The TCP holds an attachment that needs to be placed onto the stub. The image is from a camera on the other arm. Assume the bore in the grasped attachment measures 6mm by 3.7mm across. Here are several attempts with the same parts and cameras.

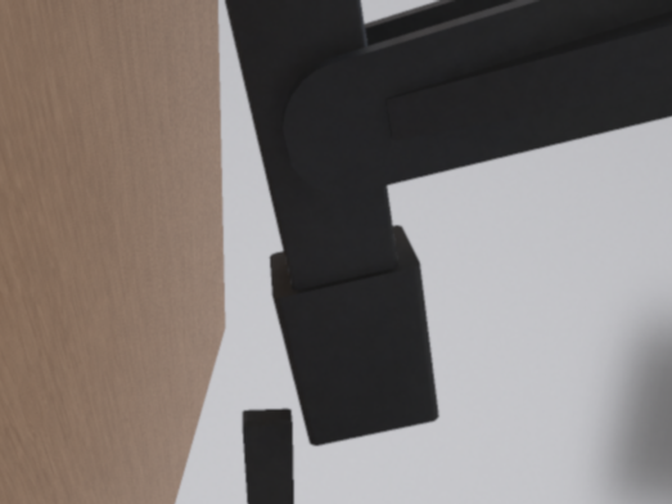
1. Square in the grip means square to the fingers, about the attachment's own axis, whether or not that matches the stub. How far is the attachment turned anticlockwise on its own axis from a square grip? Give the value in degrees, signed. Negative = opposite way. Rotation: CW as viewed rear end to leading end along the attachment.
0
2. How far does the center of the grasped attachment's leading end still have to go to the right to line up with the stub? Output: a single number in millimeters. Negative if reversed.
-11.0
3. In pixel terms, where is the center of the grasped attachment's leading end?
(368, 406)
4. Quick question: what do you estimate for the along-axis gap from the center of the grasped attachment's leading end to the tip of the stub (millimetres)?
1.5

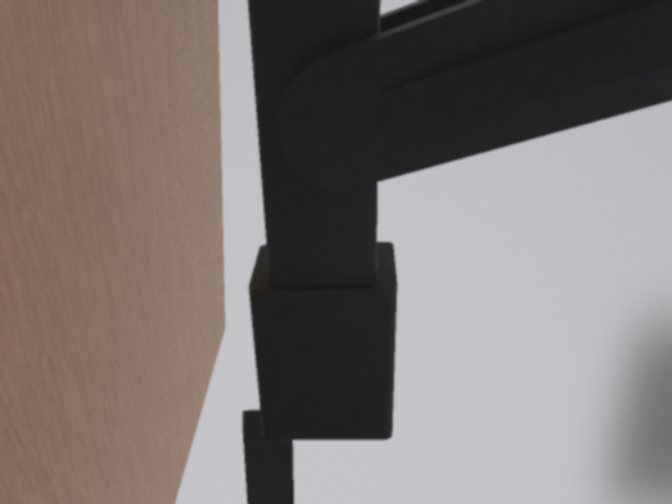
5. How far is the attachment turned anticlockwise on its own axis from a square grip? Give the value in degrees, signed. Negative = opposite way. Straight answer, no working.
0
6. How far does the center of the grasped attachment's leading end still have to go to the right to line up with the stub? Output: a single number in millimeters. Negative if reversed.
-6.8
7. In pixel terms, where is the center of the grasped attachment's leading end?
(328, 412)
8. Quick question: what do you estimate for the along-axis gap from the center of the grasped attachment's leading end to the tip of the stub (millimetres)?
0.5

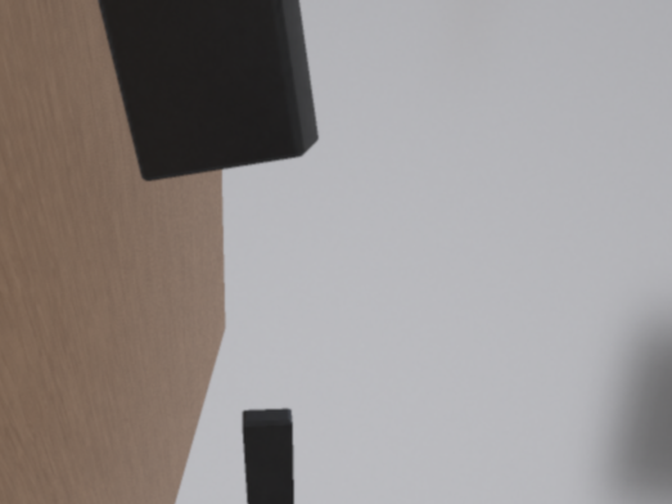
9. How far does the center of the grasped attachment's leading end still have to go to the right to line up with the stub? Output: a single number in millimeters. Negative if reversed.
1.9
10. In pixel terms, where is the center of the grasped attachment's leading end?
(235, 161)
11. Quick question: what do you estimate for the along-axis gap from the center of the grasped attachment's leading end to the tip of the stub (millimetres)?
27.5

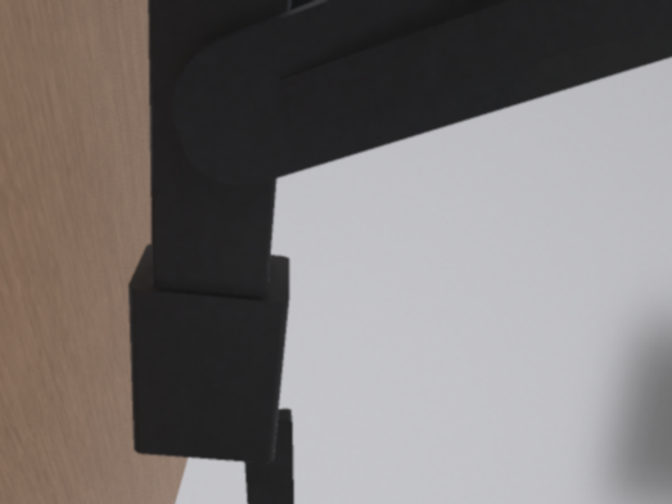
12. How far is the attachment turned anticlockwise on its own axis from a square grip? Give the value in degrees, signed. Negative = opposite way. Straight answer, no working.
-3
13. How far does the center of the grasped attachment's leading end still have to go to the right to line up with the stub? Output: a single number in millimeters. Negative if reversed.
6.3
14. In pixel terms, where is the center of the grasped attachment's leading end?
(208, 429)
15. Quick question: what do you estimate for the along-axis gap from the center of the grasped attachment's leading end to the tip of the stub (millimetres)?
1.9

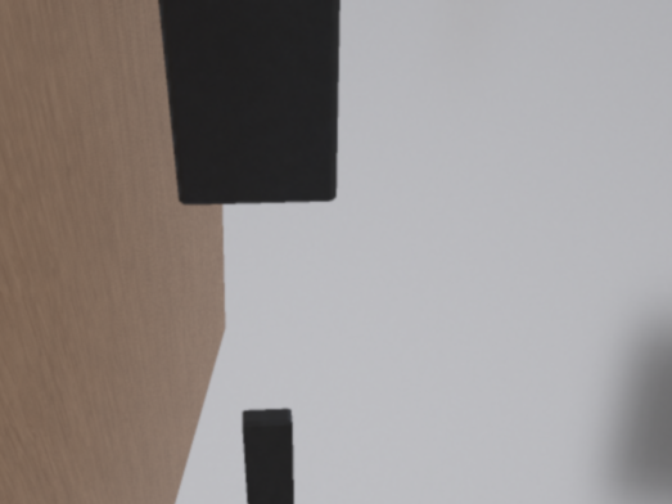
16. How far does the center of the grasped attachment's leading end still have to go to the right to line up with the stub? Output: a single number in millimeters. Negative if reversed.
0.0
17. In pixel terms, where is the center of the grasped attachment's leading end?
(257, 185)
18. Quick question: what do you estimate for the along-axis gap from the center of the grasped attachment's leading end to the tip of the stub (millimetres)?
24.5

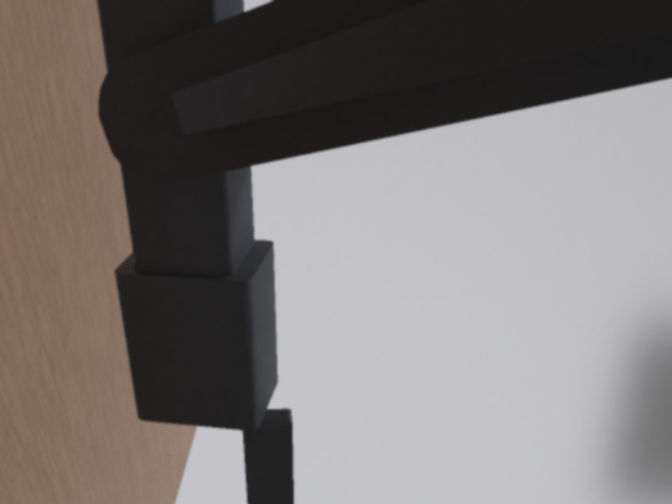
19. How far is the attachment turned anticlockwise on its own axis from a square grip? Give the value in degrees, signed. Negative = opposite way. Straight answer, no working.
14
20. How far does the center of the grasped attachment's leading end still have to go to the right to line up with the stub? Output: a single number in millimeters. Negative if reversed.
6.2
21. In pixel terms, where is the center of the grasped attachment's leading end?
(210, 401)
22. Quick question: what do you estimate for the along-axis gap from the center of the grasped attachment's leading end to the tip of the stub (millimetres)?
0.1

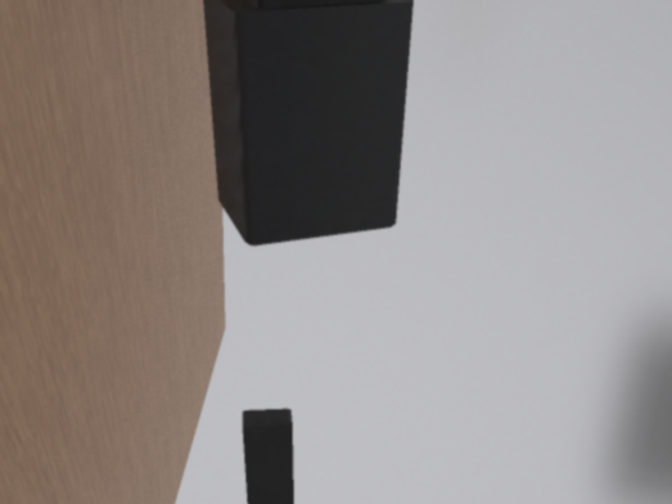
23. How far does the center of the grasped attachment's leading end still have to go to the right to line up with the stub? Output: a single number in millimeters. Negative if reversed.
-4.2
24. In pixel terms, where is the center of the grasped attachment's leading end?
(304, 213)
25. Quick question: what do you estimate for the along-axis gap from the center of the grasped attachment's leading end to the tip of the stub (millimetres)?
22.8

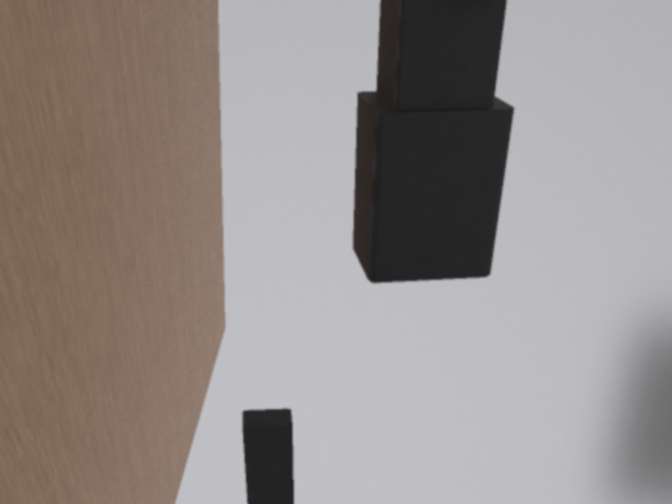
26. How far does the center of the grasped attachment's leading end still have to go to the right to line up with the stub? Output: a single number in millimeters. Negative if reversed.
-16.5
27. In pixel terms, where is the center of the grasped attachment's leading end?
(418, 262)
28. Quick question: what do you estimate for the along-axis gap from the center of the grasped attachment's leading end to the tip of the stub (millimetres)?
12.6
